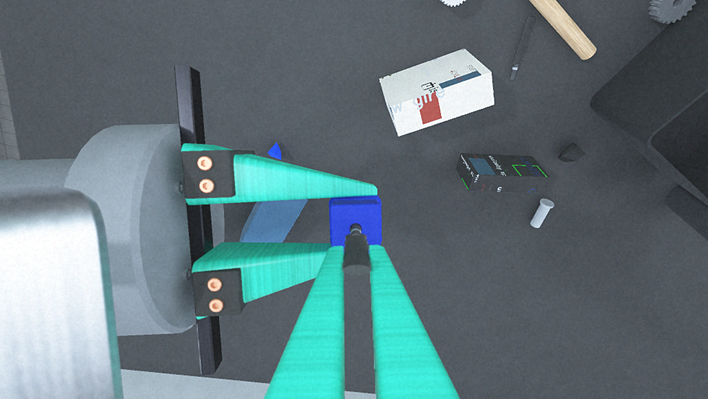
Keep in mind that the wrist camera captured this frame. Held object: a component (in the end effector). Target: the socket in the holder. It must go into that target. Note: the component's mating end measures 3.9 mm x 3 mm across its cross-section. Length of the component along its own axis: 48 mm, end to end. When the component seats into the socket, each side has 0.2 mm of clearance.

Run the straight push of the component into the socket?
Yes. It's lined up and straight, so guide it straight in.

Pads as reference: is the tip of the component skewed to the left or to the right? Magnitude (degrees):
0 deg
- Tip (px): (355, 229)
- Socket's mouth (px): (355, 229)
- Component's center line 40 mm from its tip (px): (356, 260)
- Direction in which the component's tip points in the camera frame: [0.00, -0.13, 0.99]
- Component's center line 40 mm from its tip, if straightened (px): (356, 260)
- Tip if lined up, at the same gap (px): (355, 229)
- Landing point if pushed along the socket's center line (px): (355, 229)
